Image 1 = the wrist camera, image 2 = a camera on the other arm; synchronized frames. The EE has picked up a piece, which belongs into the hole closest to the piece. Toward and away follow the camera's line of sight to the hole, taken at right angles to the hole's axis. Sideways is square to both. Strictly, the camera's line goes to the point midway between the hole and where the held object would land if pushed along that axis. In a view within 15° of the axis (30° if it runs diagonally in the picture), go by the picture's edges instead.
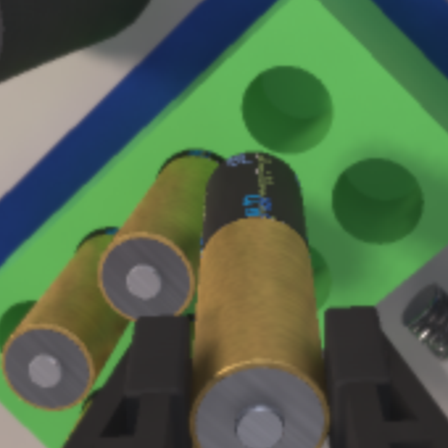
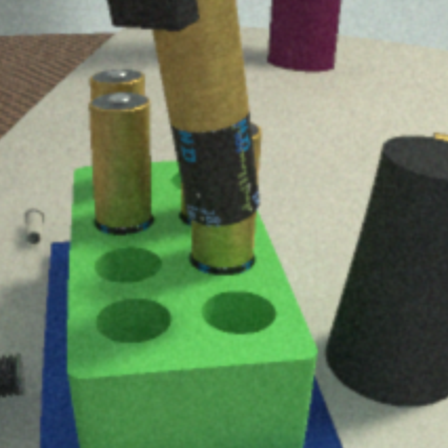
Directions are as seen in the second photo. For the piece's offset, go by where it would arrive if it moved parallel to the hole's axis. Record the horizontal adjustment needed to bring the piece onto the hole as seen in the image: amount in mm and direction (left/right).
5.2 mm right
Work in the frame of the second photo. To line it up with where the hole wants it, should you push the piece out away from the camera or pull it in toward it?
Pull in
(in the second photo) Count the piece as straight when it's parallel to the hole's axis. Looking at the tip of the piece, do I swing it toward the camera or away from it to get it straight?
Toward
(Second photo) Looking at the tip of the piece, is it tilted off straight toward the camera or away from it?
Away
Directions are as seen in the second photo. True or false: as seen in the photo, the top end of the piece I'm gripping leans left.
True
